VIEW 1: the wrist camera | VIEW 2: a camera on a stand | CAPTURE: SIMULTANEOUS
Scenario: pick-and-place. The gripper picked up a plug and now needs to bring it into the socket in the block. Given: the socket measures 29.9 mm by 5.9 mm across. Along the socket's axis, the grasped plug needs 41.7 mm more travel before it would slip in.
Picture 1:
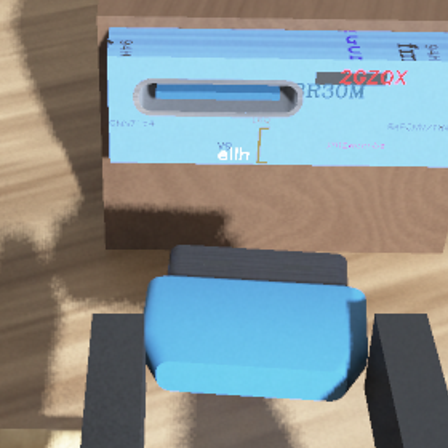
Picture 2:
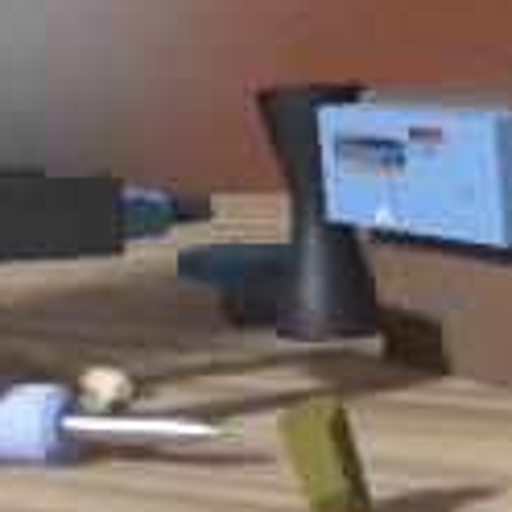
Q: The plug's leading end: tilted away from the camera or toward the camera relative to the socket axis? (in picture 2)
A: toward

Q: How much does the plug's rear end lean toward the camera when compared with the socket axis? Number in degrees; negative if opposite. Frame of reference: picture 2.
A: -5

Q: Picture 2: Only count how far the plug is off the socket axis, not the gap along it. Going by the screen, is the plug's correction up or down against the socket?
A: The correction is up on the screen.

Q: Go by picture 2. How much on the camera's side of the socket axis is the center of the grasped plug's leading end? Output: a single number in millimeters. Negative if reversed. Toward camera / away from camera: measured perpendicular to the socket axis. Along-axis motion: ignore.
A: 5.2

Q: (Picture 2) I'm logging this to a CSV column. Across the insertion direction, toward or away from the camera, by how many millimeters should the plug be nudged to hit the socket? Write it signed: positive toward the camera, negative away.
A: -5.2

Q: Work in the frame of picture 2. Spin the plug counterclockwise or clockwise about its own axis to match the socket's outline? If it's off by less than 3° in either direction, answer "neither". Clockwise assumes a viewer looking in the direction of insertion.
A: neither
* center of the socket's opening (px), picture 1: (218, 98)
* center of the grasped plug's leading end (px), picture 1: (258, 260)
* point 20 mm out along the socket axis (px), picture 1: (221, 159)
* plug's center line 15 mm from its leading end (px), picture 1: (254, 322)
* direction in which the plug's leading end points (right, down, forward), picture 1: [0.09, -0.71, 0.69]
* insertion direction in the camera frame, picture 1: [0.00, -0.71, 0.71]
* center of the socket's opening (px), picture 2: (368, 152)
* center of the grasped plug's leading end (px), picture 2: (188, 203)
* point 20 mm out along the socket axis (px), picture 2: (276, 163)
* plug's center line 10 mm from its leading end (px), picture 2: (139, 209)
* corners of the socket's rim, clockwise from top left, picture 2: (332, 134), (402, 140), (405, 171), (335, 163)
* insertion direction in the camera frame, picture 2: [0.95, -0.08, 0.31]
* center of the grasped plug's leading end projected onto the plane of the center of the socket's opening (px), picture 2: (384, 178)
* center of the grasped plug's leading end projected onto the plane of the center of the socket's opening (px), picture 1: (246, 121)

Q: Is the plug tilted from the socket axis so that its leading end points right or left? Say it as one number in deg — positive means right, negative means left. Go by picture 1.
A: 5

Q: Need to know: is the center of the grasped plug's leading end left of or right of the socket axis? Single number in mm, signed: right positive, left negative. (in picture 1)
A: 5.2

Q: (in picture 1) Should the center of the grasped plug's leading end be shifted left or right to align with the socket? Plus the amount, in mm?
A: left, 5.2 mm
